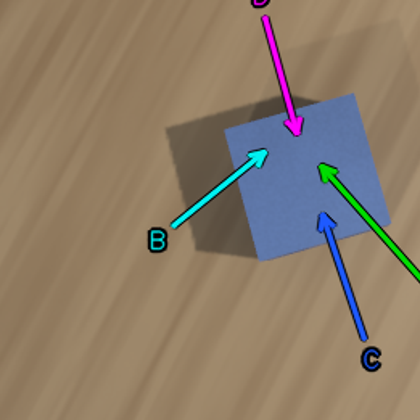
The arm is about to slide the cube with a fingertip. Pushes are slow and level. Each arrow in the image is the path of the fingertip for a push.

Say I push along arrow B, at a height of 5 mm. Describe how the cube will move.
It slides, and turns clockwise by about 25° (seen from above).
